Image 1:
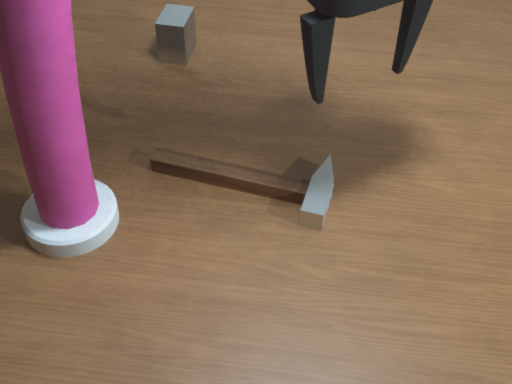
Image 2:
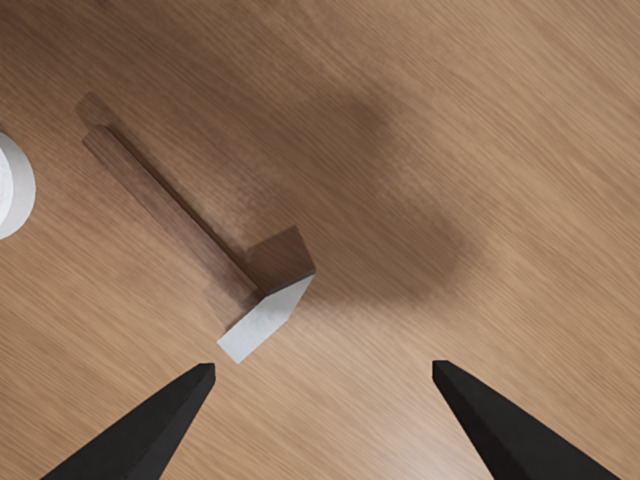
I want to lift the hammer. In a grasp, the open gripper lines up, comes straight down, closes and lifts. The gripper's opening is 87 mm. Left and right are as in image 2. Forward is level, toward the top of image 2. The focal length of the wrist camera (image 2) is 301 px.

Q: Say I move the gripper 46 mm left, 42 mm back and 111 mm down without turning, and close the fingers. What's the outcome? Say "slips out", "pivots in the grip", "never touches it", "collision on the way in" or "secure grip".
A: slips out

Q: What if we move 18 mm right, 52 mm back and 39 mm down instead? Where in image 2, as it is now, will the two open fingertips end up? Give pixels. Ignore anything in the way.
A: [275, 424] and [434, 422]

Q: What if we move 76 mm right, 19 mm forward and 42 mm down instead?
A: [384, 296] and [547, 294]
